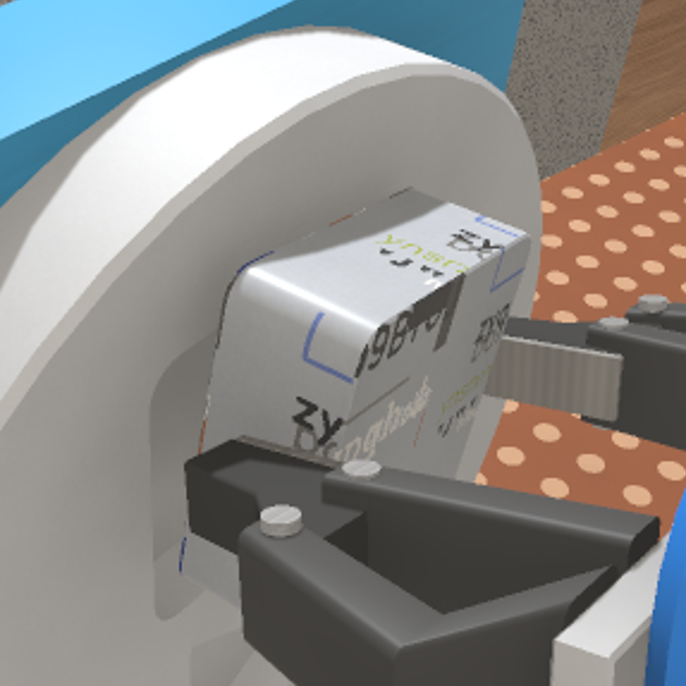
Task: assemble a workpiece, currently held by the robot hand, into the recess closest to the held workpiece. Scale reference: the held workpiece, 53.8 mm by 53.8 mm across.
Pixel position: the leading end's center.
[299, 378]
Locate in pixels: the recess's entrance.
[270, 426]
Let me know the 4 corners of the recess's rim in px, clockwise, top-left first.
[148, 376], [391, 208], [353, 460], [155, 634]
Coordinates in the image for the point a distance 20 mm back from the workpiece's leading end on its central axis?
[408, 432]
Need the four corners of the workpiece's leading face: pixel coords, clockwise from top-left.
[226, 269], [419, 180], [348, 452], [173, 585]
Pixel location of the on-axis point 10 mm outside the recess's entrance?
[318, 454]
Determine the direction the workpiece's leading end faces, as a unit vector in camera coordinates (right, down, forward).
[-0.80, -0.44, 0.40]
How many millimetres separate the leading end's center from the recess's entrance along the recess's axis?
4.5 mm
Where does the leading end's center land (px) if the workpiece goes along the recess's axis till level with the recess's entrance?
[276, 366]
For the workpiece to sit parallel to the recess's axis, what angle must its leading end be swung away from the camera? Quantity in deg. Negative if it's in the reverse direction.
2.7
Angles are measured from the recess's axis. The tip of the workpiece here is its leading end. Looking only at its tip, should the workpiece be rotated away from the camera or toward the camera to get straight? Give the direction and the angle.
Away from the camera, 2.7°
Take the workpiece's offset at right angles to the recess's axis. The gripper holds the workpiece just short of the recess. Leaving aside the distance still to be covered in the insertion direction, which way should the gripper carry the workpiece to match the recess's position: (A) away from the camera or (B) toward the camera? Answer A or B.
A
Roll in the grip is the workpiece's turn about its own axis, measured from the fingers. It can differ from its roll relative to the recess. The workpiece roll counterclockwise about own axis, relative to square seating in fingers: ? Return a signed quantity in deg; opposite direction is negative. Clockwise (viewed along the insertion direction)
0.1
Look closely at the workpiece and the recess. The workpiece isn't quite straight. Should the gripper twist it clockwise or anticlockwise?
anticlockwise
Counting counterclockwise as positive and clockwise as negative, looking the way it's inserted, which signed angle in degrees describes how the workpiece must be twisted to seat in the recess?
12.1°
